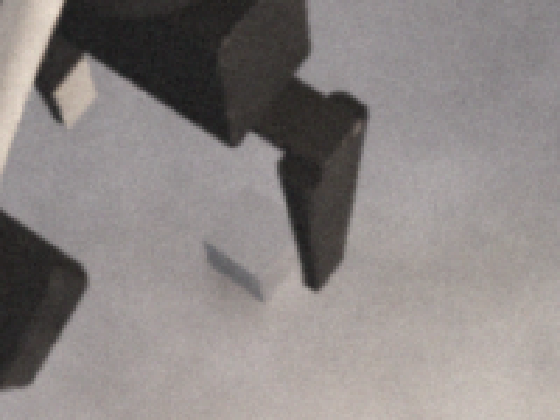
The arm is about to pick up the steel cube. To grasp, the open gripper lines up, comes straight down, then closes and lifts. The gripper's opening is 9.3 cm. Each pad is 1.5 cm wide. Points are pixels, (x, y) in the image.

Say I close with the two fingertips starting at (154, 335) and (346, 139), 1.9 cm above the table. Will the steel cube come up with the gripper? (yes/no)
yes
